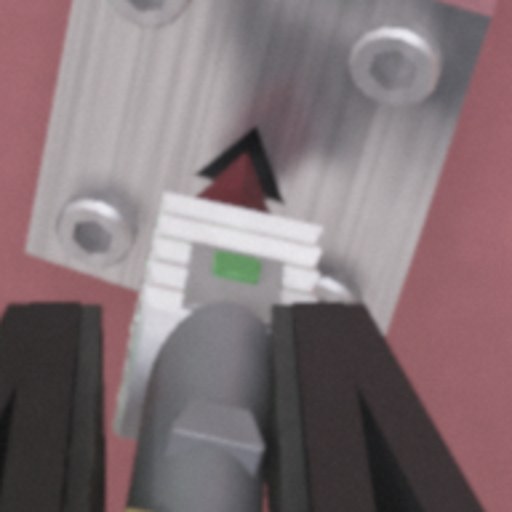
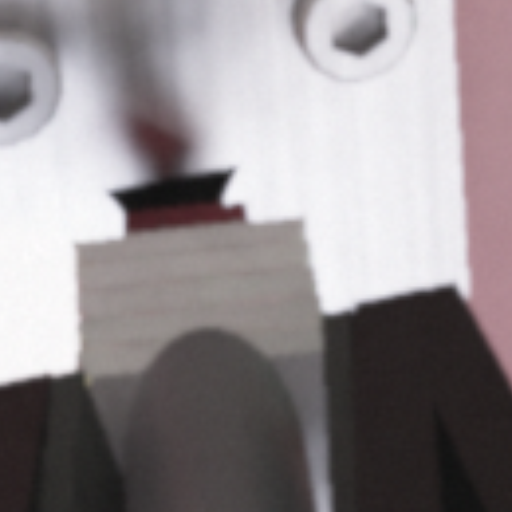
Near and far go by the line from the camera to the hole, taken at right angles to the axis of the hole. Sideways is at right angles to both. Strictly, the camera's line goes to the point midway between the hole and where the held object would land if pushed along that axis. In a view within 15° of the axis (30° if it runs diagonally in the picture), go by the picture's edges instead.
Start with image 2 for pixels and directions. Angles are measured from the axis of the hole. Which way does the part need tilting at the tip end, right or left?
Left
